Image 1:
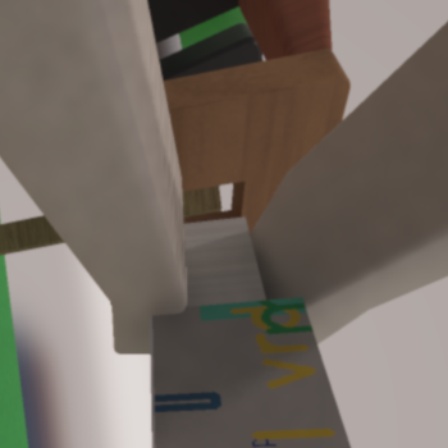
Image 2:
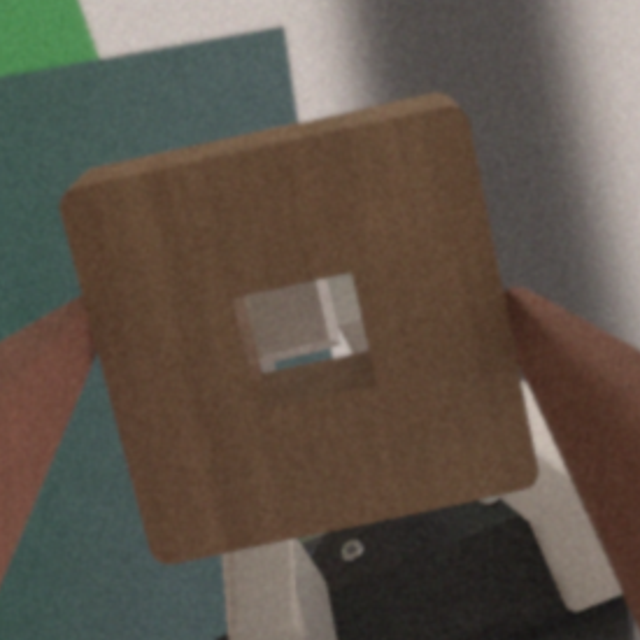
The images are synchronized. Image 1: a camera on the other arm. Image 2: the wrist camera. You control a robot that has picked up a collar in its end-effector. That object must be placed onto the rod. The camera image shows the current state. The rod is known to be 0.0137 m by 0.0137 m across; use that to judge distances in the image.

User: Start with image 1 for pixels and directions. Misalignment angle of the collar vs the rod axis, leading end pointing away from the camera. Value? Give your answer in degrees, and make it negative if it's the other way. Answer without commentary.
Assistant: +9

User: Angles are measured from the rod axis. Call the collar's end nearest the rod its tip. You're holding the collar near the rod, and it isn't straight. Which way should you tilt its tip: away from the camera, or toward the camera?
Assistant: toward

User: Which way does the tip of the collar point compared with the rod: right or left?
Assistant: Right

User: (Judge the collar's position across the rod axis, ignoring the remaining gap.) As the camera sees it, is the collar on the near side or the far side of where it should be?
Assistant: the far side

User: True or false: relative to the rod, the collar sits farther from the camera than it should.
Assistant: True

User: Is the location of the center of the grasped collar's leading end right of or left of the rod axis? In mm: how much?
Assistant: right, 1.8 mm

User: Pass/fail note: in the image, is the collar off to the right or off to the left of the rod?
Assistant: Off to the right

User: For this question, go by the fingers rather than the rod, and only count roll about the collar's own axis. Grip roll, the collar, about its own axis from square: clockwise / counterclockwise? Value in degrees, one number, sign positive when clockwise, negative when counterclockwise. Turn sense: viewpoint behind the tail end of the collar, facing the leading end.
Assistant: -12

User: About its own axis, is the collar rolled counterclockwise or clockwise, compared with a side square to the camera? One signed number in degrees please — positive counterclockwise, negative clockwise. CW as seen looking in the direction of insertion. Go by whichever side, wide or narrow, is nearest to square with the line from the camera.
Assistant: +13

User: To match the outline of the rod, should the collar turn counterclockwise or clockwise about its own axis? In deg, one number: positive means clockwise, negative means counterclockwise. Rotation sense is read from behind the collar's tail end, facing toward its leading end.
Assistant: 0

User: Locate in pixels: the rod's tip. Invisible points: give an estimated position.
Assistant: (204, 250)

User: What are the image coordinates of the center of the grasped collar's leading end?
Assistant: (208, 217)

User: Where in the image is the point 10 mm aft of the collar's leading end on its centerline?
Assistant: (202, 190)

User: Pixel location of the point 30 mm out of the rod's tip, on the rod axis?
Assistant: (194, 181)

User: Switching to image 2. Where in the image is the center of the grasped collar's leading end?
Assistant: (304, 310)

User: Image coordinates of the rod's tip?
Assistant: (288, 314)

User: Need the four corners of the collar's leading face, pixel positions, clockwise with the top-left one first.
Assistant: (75, 171), (450, 88), (521, 442), (166, 517)

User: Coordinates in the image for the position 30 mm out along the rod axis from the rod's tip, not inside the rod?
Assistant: (294, 362)

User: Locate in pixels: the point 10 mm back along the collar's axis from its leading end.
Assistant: (304, 339)

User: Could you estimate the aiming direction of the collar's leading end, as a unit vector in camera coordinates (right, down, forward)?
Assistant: [-0.01, -0.15, 0.99]

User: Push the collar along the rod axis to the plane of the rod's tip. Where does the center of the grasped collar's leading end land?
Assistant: (298, 284)

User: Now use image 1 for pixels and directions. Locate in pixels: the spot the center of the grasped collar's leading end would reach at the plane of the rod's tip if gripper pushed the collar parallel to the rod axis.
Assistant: (216, 267)

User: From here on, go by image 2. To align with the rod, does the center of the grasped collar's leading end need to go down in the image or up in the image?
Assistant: down

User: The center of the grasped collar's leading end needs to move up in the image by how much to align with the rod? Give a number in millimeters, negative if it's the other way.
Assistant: -4.5

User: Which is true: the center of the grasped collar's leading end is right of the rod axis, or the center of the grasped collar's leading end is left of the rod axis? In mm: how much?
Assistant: right, 1.5 mm

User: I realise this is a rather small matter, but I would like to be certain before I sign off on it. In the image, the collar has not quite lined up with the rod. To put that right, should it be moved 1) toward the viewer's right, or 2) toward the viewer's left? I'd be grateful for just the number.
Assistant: 2
